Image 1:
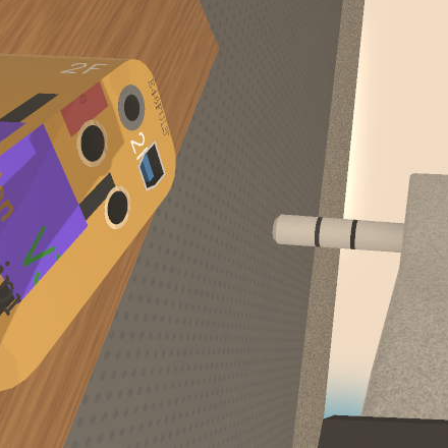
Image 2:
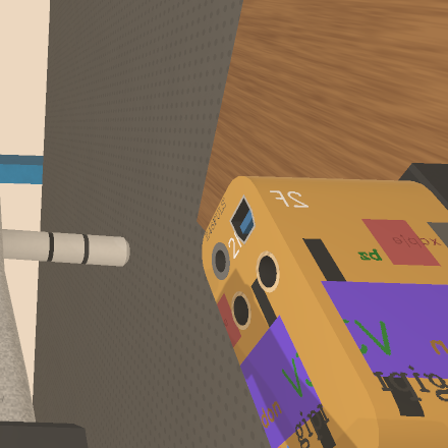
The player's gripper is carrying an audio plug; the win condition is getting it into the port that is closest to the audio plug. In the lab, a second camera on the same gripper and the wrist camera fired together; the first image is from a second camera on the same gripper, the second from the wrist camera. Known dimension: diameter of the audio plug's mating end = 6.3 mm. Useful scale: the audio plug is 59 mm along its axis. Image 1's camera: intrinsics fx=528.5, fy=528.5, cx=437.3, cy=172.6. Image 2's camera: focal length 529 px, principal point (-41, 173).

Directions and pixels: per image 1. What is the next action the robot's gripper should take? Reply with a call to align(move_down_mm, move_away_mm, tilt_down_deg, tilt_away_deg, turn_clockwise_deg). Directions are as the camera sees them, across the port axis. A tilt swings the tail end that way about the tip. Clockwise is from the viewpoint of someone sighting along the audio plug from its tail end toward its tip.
align(-3.1, -3.4, -2, -2, 0)

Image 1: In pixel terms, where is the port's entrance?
(117, 207)

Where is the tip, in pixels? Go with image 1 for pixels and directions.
(275, 228)

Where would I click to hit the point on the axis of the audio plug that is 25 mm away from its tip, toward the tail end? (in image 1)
(391, 237)

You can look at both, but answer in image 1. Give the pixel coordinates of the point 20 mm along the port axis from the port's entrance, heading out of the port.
(213, 211)

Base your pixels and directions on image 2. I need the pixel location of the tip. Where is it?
(126, 251)

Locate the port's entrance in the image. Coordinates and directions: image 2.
(267, 271)

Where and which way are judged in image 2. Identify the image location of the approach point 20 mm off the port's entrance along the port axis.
(177, 268)

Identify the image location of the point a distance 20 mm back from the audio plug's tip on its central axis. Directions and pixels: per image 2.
(35, 245)

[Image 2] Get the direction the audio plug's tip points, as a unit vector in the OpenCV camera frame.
[1.00, 0.07, 0.02]

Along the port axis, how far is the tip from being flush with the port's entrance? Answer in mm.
32 mm

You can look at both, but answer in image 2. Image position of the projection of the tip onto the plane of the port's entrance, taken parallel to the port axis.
(275, 256)

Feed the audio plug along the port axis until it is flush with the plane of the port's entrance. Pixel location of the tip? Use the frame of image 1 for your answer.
(125, 222)

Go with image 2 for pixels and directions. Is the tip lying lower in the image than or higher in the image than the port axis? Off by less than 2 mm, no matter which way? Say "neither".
higher

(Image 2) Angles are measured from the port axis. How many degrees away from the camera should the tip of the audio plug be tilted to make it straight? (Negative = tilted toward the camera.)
-2°

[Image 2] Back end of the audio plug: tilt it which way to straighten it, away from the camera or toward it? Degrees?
Away from the camera, 2°
